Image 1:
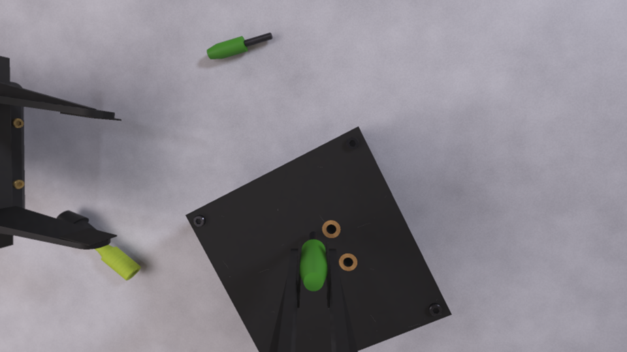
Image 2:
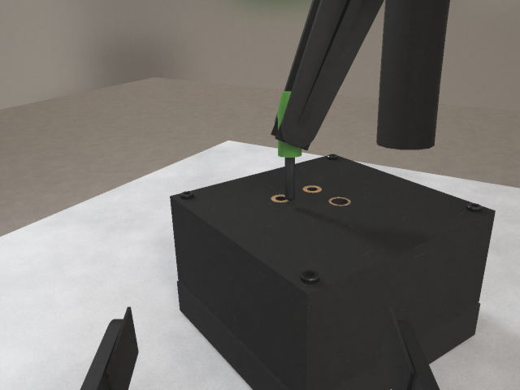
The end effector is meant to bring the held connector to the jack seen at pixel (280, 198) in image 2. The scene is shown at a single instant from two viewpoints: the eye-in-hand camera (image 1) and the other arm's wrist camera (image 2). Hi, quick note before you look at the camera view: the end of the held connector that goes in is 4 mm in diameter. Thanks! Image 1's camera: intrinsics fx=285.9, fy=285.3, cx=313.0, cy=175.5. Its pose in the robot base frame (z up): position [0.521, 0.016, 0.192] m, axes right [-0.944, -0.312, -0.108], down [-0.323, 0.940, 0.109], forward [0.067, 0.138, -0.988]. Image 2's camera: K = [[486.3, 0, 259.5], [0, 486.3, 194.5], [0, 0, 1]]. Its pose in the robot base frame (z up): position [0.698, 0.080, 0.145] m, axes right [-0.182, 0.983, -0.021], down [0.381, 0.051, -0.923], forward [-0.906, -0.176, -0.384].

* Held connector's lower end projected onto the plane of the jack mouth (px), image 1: (314, 233)

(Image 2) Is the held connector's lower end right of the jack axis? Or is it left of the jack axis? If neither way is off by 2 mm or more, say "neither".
Right

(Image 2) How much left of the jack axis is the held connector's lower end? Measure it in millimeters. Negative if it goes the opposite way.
-3.6

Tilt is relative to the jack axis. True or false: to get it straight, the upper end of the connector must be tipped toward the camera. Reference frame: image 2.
True

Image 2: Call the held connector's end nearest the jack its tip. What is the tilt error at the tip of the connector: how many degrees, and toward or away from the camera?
6.3° toward the camera
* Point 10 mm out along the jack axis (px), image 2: (280, 175)
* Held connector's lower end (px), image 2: (289, 199)

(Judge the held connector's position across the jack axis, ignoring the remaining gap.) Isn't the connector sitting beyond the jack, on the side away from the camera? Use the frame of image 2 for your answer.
No
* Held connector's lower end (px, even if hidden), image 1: (313, 235)
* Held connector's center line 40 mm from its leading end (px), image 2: (289, 97)
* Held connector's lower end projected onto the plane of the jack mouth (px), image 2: (289, 205)
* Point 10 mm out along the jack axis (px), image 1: (330, 236)
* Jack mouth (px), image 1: (331, 229)
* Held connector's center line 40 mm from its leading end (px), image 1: (313, 278)
